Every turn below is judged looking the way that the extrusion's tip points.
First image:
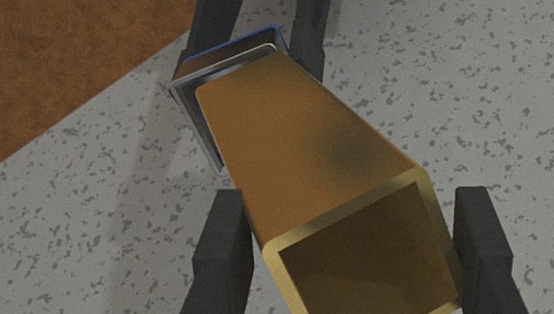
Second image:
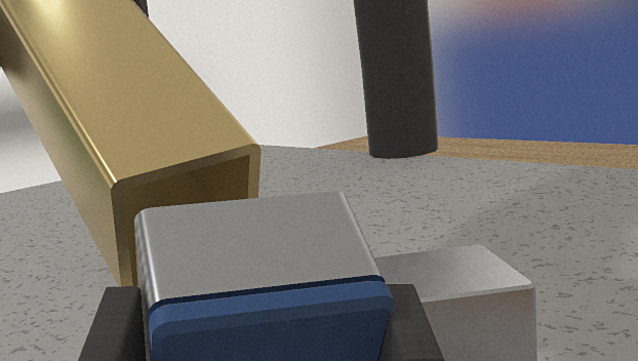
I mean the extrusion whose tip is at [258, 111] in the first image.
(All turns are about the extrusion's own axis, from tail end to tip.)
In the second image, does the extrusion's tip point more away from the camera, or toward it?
Toward
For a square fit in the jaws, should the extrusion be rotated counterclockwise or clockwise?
Clockwise
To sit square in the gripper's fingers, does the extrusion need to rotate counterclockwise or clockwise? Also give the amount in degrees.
21° clockwise
